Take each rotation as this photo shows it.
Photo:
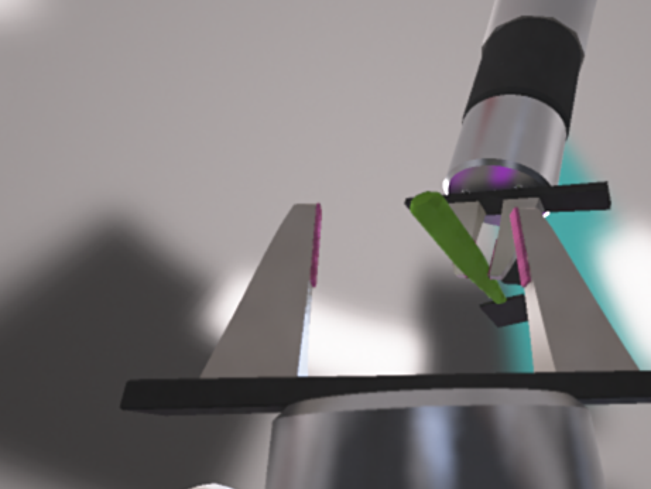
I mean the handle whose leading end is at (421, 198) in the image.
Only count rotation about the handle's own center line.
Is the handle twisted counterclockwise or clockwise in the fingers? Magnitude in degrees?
19.7° counterclockwise

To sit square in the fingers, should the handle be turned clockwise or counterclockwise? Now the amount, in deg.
19.7° clockwise
